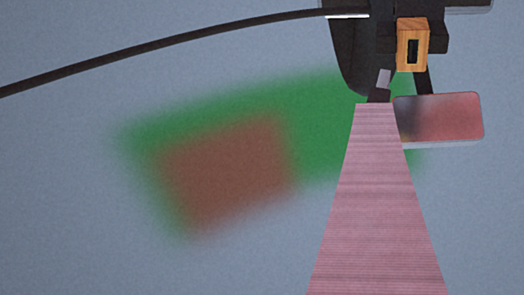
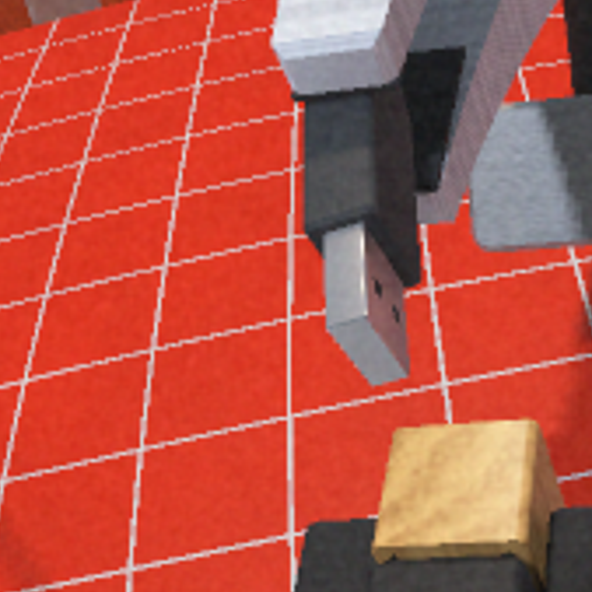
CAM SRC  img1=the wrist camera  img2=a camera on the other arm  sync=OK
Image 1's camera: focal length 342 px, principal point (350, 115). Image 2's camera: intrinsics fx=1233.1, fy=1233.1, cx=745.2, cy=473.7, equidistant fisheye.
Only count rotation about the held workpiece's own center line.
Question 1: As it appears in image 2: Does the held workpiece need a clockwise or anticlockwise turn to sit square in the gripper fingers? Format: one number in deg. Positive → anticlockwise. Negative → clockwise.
-4.3

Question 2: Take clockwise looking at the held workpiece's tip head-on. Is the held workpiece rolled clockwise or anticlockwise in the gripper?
Anticlockwise

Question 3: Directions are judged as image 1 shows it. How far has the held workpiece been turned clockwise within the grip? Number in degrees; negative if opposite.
4.3
